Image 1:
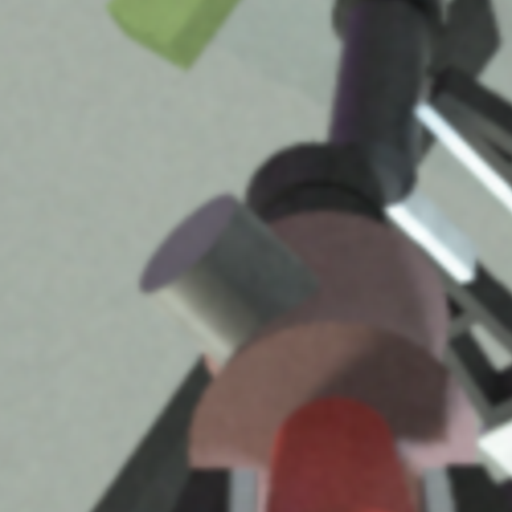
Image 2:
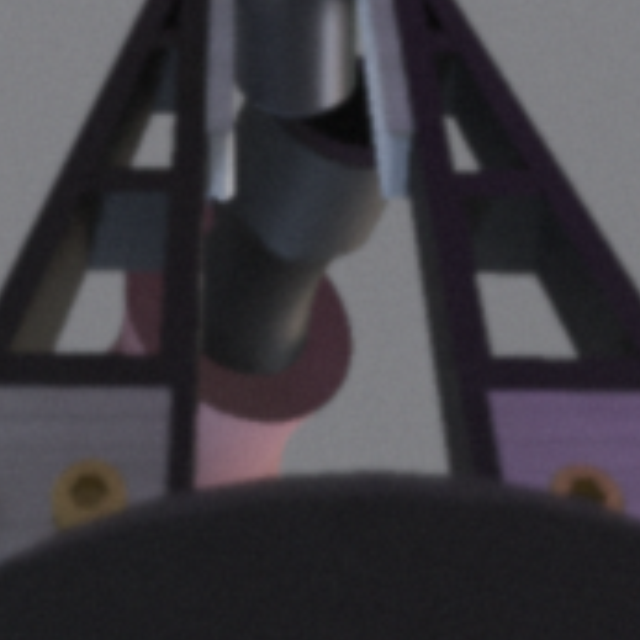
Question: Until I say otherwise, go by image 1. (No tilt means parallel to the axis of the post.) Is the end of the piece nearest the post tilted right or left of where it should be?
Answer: left

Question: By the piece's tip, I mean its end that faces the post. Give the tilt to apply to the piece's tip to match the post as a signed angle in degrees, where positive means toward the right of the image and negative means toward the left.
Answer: +6°

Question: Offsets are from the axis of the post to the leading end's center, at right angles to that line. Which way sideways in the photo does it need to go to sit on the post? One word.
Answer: right

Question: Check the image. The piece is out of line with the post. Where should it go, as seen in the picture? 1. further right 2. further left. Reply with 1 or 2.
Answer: 1

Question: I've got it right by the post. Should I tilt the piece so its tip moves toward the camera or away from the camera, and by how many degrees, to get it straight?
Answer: Tip toward the camera, 20°

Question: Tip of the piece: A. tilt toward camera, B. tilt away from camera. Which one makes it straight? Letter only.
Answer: A

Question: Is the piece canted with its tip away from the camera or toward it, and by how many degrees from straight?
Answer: Tip away from the camera, 20°

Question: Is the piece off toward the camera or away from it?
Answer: away
